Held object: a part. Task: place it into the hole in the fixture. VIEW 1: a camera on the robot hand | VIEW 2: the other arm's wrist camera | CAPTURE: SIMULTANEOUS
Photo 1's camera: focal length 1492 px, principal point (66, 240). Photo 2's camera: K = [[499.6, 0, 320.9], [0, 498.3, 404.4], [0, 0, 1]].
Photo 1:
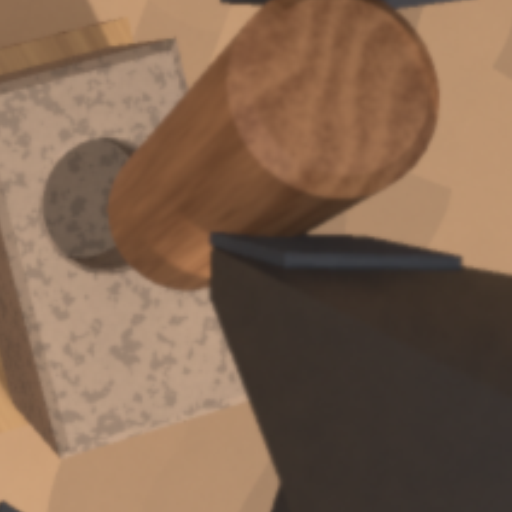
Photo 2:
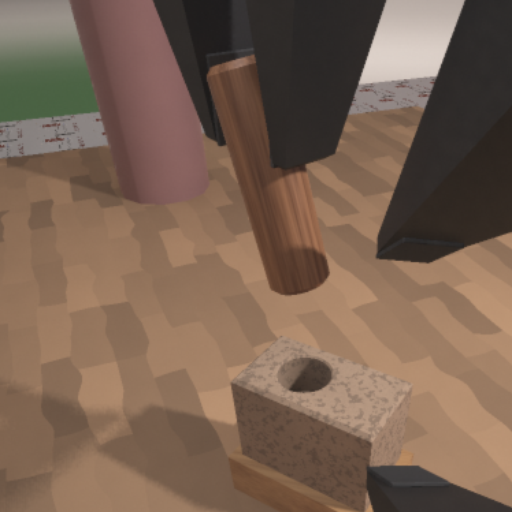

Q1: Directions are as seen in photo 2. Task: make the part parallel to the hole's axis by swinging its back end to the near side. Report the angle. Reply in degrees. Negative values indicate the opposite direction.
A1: 10
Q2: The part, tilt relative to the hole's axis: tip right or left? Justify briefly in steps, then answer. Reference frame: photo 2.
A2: Tip at (300, 284)
50 mm back along its center line: (248, 85)
If it were straight, that would be at (294, 83)
The difference has a component of 47.9 px left
At about 4.4 px/mm, that's 47.9 / 4.4 = 10.9 mm
Its back end leans asin(10.9 / 50) = 13° that way, so its tip points right
Answer: right
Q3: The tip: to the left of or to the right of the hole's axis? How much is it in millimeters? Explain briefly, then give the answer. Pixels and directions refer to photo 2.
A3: Tip at (300, 284), hole at (304, 373)
Gap along the axis ≈ 33.2 mm
Pushed straight in, it lands at (303, 371)
Its miss has a component of 0.9 px left
Scale that way ≈ 2.98 px/mm
Offset = 0.9 / 2.98 = 0.3 mm
Answer: left, 0.3 mm
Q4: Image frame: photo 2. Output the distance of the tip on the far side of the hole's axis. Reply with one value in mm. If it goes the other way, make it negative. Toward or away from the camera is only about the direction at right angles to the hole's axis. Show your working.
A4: Photo 2: tip at (300, 284), hole at (304, 373)
Photo 1: tip at (181, 216), hole at (108, 203)
Let g be the gap along the axis, d the offset away from photo 2's camera, and s the offset to the right in photo 2
s ≈ -0.3 mm
In photo 2 it looks 25.9 mm out along the axis: 0.76 g + 0.65 d = 25.9
In photo 1 it looks -1.0 mm across the axis (down is positive): -0.9 d + 0.43 s = -1.0
Solving: g = 33.3 mm, d = 1.0 mm
Answer: 1.0
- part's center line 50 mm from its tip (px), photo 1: (319, 101)
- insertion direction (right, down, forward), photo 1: [-0.21, -0.09, 0.97]
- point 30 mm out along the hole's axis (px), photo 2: (302, 295)
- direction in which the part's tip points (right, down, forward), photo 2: [0.22, 0.80, 0.56]
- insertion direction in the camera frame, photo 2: [0.00, 0.72, 0.70]
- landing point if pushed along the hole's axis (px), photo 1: (111, 197)
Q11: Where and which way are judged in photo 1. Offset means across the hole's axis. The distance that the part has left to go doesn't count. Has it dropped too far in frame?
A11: No
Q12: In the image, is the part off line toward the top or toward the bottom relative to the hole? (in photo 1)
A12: Toward the top
